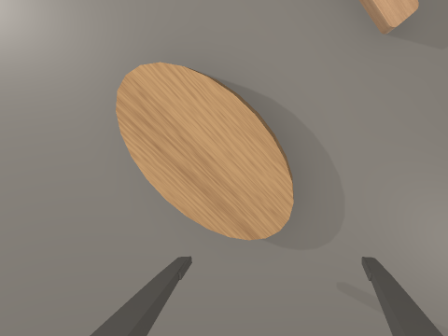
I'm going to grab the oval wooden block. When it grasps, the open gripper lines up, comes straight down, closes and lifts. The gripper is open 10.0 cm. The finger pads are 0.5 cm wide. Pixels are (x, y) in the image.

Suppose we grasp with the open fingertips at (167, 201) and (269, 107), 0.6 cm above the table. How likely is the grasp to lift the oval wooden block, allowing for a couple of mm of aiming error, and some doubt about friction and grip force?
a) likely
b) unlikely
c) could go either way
a
